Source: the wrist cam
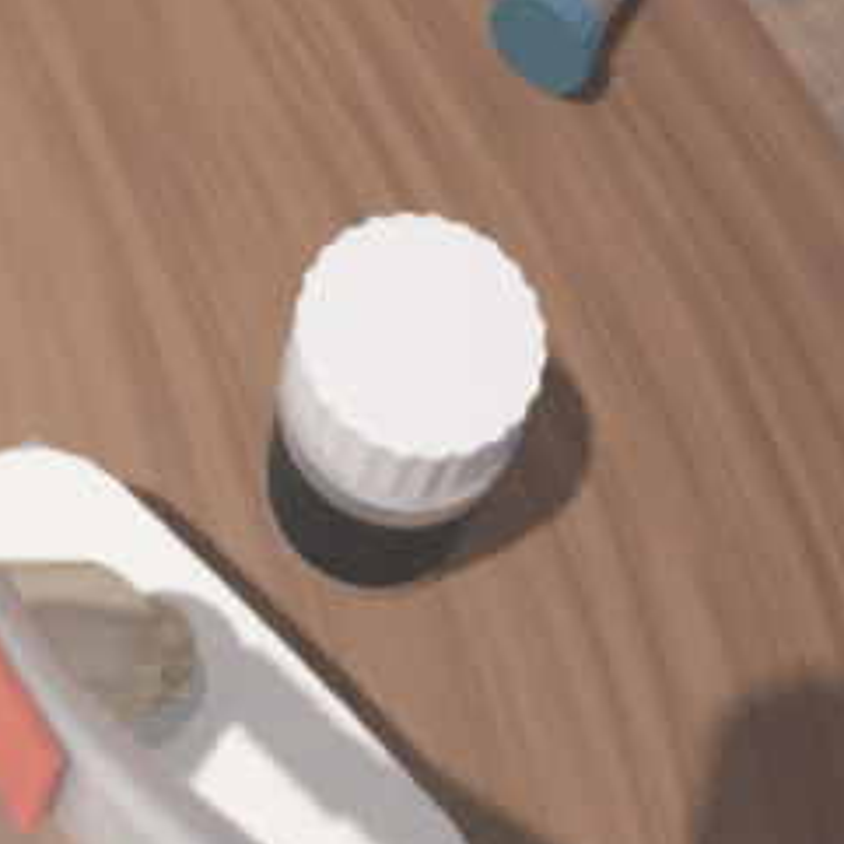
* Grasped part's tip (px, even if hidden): (148, 654)

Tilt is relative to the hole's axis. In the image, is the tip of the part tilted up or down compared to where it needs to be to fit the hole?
up

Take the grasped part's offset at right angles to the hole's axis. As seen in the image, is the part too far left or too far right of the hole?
Too far right
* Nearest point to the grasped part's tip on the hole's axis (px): (143, 676)
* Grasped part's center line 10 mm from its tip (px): (113, 658)

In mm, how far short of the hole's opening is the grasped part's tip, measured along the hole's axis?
Hard to tell when looking along the axis: probably 0 to 8 mm. A look from the side would help.
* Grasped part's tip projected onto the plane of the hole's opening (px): (148, 662)

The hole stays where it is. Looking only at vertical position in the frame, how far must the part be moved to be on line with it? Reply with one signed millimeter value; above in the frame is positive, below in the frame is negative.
-2.7 mm

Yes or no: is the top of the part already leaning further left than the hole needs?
yes
